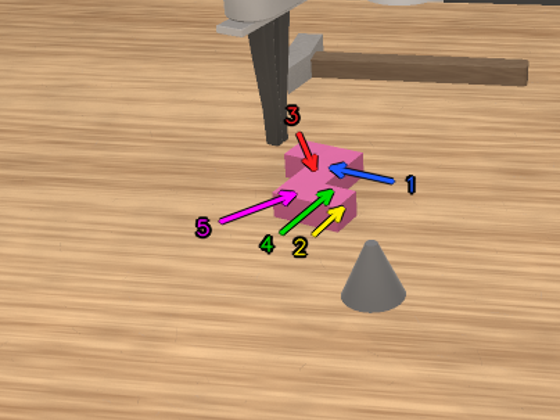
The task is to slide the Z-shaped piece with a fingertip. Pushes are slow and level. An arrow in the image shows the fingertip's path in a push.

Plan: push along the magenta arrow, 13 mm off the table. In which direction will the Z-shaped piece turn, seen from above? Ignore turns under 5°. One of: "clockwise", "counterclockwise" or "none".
none
